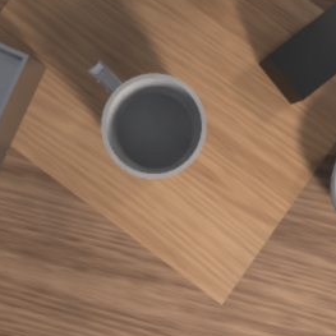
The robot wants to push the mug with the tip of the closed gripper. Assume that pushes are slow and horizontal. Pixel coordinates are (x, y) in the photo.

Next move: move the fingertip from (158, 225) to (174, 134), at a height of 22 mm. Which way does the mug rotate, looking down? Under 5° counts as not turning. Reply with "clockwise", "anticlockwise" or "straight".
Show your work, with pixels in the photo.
In the photo, it goes mostly up.
The center of mass is at (149, 123).
The push's line passes right of the center of mass.
Pushing up, right of the center of mass, turns it counterclockwise.
Answer: anticlockwise
